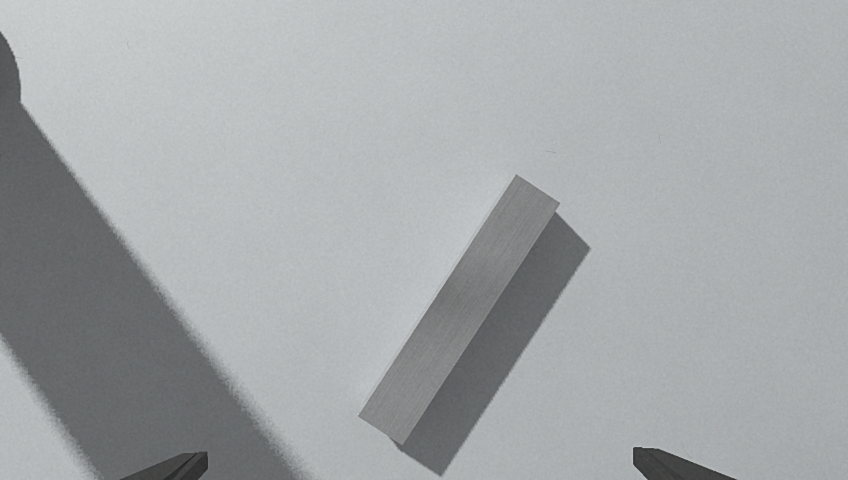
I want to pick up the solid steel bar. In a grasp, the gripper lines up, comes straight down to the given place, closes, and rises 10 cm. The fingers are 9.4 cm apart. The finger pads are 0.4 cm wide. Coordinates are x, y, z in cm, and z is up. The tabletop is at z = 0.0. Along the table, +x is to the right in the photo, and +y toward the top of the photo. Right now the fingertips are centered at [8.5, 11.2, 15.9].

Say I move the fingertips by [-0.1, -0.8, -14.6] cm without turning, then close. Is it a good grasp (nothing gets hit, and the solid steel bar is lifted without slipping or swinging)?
No.

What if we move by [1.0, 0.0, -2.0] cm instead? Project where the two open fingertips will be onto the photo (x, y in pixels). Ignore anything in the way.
[273, 432] and [645, 429]

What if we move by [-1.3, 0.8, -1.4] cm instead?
[175, 405] and [561, 401]
